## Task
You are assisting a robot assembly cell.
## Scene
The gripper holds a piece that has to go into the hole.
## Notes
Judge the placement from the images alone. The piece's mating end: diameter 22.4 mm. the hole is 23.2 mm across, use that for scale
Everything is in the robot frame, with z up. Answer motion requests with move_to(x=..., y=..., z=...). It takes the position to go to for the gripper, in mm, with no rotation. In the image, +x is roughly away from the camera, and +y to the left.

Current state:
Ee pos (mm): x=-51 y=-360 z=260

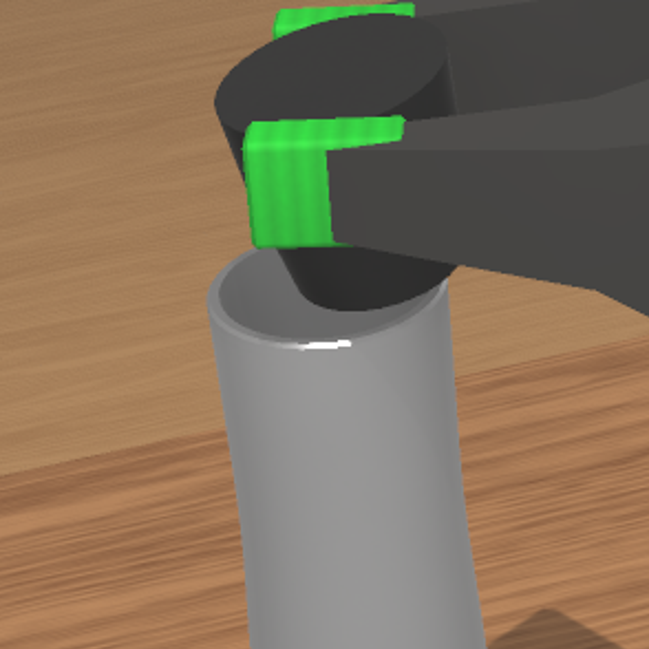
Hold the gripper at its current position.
move_to(x=-51, y=-360, z=260)

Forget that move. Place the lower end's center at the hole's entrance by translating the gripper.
move_to(x=-50, y=-354, z=257)
